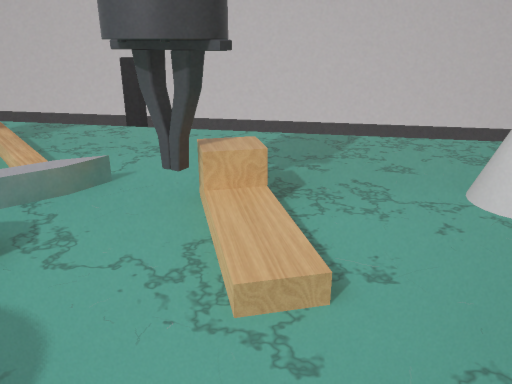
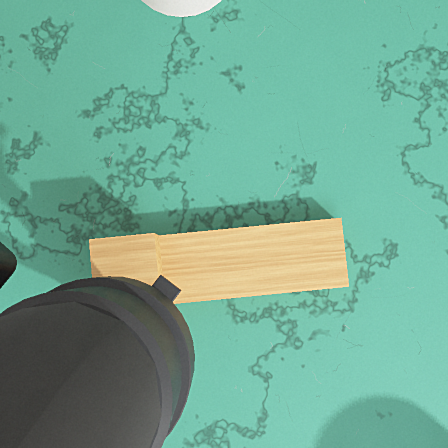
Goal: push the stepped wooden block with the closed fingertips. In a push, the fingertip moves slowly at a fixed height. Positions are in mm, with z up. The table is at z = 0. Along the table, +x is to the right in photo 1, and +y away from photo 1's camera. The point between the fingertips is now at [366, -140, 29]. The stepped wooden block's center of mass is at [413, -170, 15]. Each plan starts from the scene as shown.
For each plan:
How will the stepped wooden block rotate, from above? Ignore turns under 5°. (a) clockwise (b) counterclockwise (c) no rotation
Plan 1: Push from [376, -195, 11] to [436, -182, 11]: b
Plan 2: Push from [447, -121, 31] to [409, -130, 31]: b
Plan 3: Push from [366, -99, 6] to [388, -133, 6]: c
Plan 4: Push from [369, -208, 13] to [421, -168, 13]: b
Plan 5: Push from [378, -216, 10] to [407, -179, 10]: b
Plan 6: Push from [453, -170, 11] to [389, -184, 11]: a
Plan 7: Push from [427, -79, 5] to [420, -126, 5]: c
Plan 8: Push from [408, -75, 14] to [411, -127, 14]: c
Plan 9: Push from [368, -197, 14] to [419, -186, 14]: b
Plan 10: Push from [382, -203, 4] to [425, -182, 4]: b
